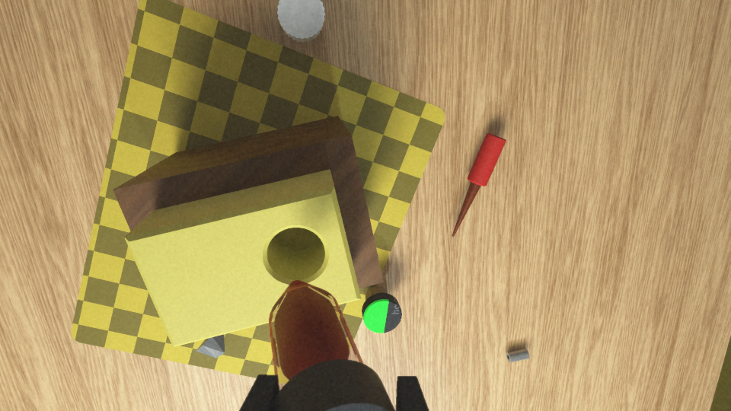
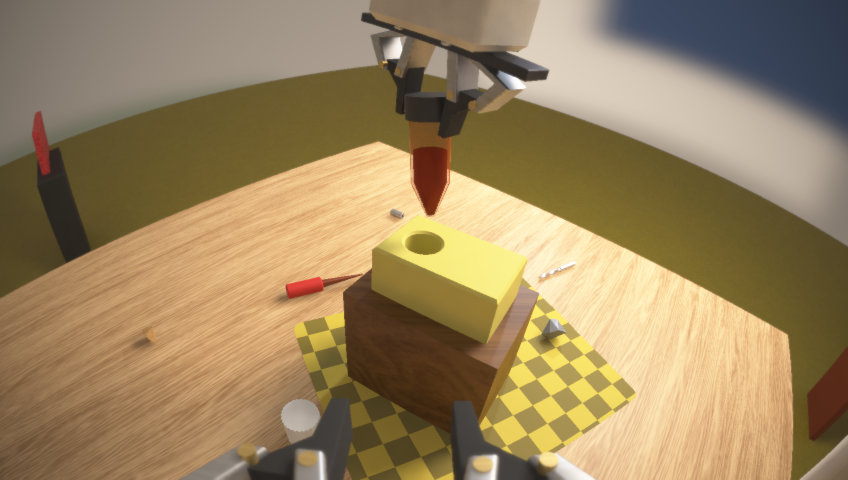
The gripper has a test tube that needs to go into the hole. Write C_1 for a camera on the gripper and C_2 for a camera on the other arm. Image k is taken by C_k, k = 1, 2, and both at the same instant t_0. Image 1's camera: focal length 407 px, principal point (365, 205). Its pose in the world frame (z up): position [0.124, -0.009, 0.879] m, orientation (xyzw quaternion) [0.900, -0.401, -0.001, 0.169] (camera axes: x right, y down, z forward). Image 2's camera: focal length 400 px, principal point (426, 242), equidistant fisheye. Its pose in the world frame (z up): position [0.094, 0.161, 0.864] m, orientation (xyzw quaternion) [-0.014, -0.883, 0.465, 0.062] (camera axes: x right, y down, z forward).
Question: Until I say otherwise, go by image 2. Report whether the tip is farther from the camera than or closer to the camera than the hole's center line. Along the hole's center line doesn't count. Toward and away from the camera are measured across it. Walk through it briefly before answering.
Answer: Image 2: tip at (430, 214), hole at (423, 242)
Image 1: tip at (296, 287), hole at (296, 255)
Let g be the gap along the axis, d the offset away from image 2's camera, and s the offset to the right in image 2
s ≈ 2.5 mm
In image 2 it looks 17.8 mm out along the axis: 0.83 g + 0.56 d = 17.8
In image 1 it looks 0.9 mm across the axis (right is positive): 0.7 d - 0.71 s = 0.9
Solving: g = 18.9 mm, d = 3.8 mm
So: Farther
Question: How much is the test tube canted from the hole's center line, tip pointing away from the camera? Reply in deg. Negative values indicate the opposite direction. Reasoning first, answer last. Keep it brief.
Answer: If it were straight, the test tube would be seen about 60° from end-on
It's seen about 66° from end-on
Its tail end leans 66 - 60 = 6° farther from the camera, so its tip points closer to the camera
So: -6
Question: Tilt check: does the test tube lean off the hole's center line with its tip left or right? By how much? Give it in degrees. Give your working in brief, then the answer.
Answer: Tip at (430, 214)
50 mm back along its center line: (429, 138)
If it were straight, that would be at (439, 141)
The difference has a component of 9.6 px left
At about 1.71 px/mm, that's 9.6 / 1.71 = 5.6 mm
Its tail end leans asin(5.6 / 50) = 6° that way, so its tip points right
So: 6° right
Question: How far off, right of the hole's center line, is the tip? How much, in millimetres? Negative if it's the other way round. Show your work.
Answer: Tip at (430, 214), hole at (423, 242)
Gap along the axis ≈ 18.8 mm
Pushed straight in, it lands at (427, 239)
Its miss has a component of 3.8 px right
Scale that way ≈ 1.52 px/mm
Offset = 3.8 / 1.52 = 2.5 mm
So: 2.5
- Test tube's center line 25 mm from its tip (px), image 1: (306, 323)
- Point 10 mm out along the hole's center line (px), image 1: (295, 266)
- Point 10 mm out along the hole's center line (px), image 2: (424, 229)
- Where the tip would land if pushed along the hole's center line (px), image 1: (297, 265)
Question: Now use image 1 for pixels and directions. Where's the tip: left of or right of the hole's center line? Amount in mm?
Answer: 0.9 mm right
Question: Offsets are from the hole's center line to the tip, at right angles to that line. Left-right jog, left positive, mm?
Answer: 0.9 mm
